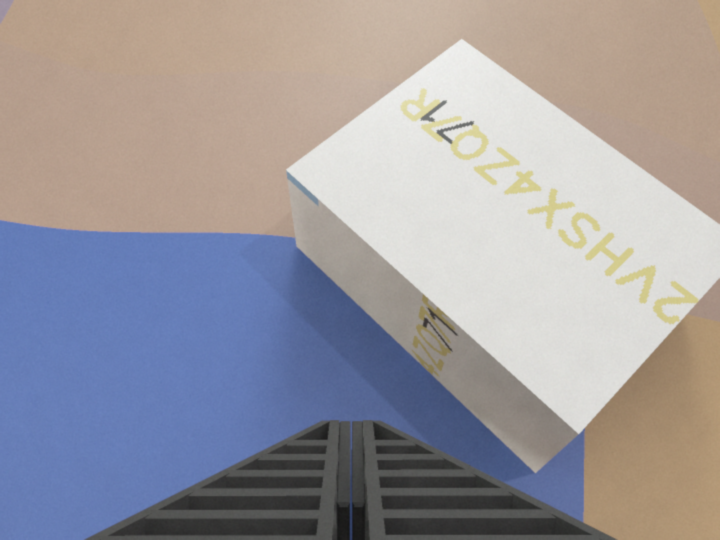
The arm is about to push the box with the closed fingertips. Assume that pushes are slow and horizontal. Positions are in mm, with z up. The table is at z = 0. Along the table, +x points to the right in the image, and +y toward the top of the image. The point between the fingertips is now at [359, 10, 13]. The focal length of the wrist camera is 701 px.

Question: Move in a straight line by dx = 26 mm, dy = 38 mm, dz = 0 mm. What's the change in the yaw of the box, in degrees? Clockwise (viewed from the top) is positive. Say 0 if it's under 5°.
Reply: 0

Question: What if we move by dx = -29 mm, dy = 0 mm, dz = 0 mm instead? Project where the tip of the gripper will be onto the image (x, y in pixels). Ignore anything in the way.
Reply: [186, 448]

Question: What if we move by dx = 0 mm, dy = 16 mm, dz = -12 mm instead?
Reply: [351, 381]
